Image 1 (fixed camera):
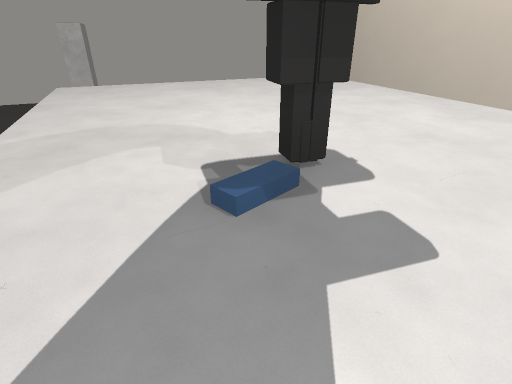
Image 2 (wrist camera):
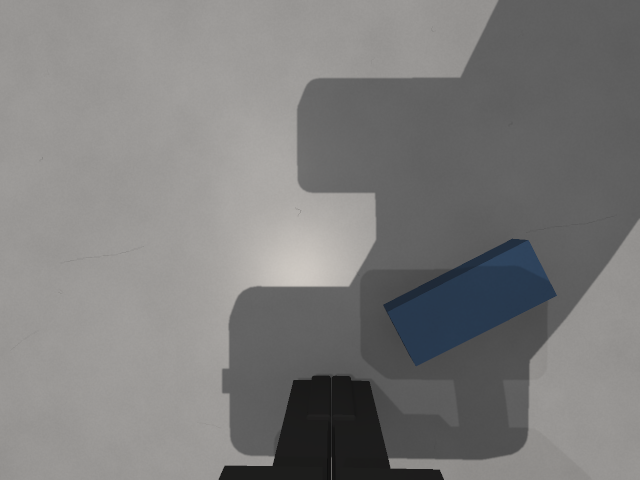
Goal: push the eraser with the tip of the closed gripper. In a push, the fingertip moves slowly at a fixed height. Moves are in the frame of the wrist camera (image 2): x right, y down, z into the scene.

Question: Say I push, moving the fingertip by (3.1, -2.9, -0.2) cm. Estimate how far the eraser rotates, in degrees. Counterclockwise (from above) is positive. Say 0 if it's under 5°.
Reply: 0

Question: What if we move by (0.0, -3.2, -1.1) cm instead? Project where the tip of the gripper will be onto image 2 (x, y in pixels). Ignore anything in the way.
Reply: (332, 335)
